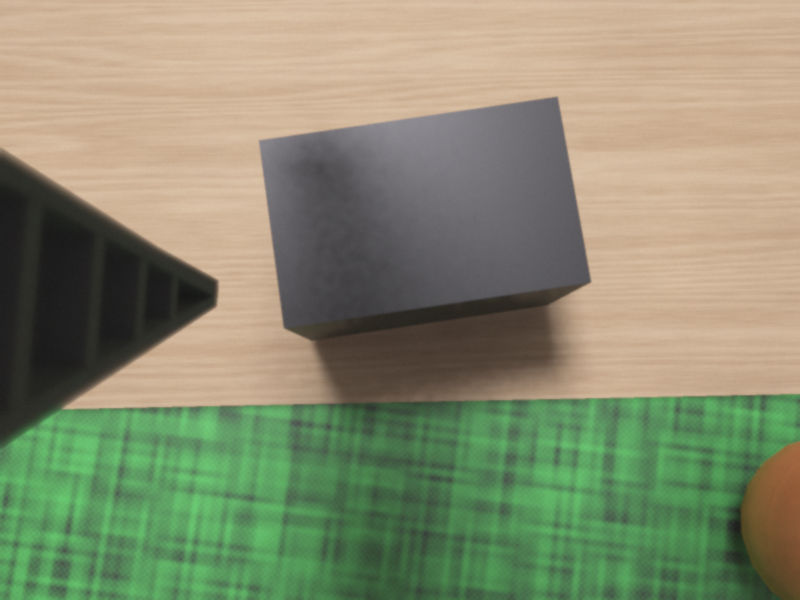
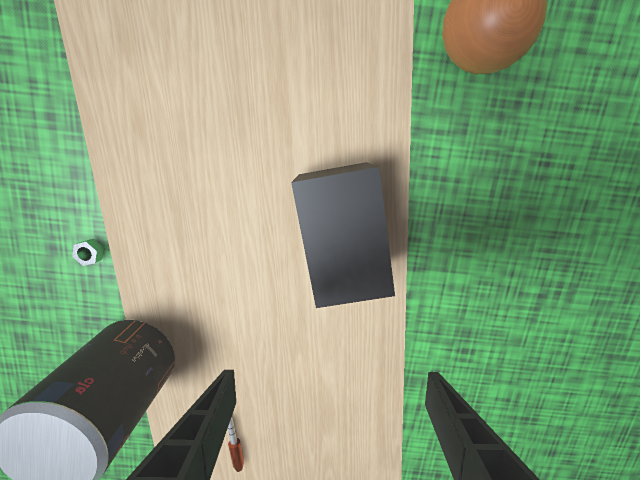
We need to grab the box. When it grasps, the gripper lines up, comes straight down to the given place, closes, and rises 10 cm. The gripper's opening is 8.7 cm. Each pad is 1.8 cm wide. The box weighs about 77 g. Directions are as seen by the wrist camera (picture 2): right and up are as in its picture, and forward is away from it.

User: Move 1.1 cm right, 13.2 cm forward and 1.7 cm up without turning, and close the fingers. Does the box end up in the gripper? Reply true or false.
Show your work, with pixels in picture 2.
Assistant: Open fingertips: (287, 297) and (389, 298)
Their height above the table: 1.4 cm
Way in: clear.
Between the pads: nothing. They close 0.7 cm to the side of it.
Answer: false

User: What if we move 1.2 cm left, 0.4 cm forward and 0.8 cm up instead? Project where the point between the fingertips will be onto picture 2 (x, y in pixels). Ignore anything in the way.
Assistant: (304, 366)
